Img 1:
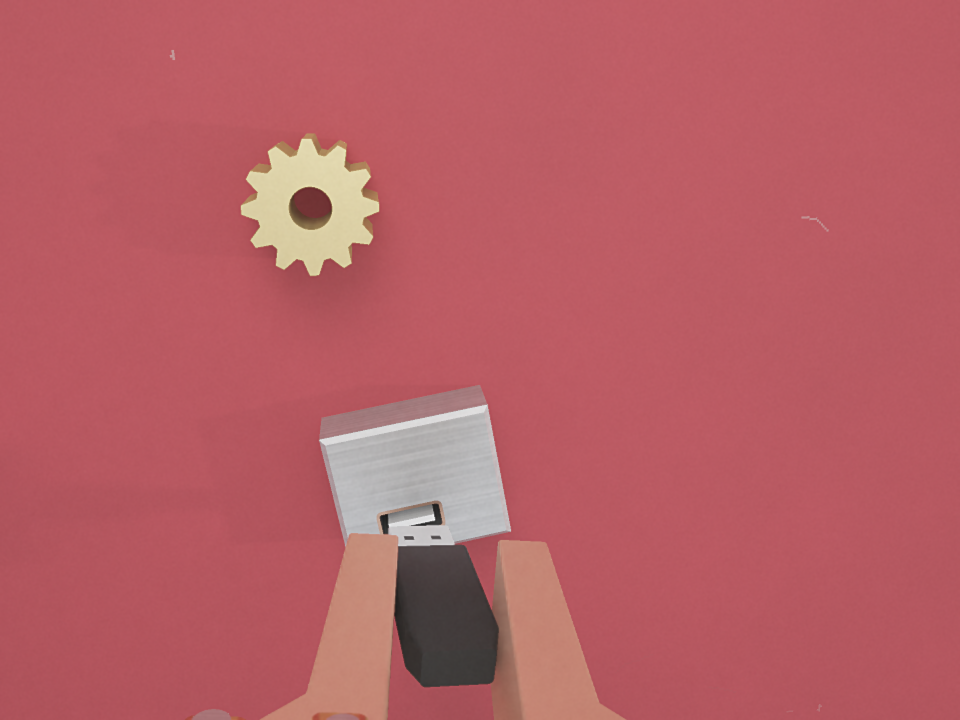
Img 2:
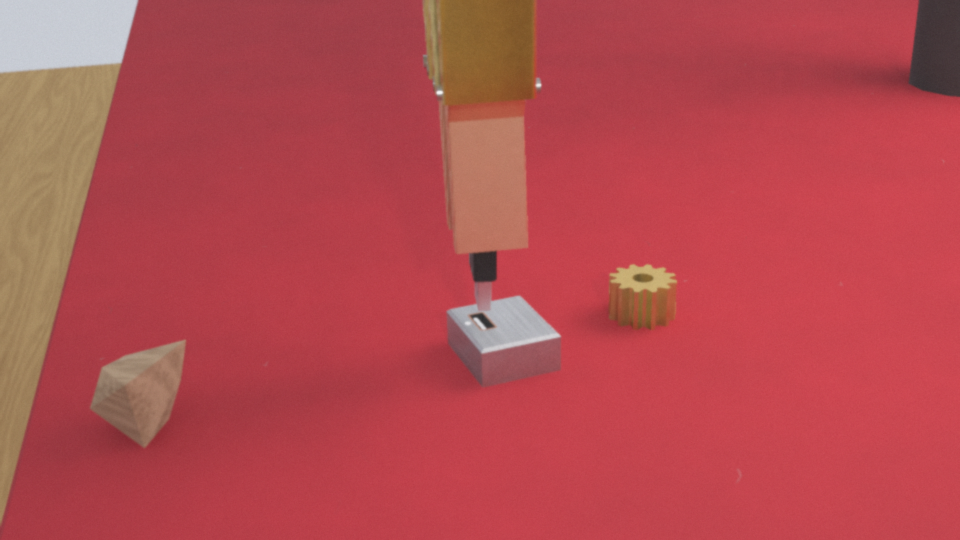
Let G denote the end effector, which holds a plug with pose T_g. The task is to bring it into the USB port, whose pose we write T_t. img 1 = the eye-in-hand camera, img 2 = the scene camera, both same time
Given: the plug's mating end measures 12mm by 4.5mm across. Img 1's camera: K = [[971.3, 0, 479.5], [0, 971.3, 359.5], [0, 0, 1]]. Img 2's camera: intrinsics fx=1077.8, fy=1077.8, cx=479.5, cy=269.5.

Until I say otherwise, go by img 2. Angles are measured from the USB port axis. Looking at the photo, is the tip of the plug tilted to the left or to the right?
To the left.

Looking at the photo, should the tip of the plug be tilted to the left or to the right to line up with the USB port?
To the right.

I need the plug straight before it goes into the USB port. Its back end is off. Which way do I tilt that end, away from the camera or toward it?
Away from the camera.

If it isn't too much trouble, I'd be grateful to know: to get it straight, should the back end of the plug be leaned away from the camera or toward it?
Away

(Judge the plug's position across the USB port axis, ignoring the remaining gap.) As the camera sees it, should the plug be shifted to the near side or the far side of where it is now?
the far side

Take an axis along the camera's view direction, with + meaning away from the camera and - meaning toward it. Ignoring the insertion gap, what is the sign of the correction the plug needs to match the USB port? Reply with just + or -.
+

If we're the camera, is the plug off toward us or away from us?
toward us

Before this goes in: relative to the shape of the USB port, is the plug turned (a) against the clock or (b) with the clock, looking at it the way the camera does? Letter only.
b

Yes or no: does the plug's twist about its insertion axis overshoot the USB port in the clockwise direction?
Yes

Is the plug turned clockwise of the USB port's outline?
Yes.
